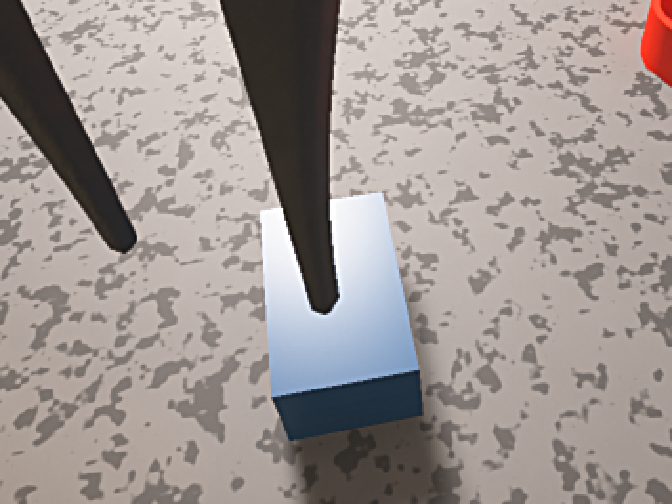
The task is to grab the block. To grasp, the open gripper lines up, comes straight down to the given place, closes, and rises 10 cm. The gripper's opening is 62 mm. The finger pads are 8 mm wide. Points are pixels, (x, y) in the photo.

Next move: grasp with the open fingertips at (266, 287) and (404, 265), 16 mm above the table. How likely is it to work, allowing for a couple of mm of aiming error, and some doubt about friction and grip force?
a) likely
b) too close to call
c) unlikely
a
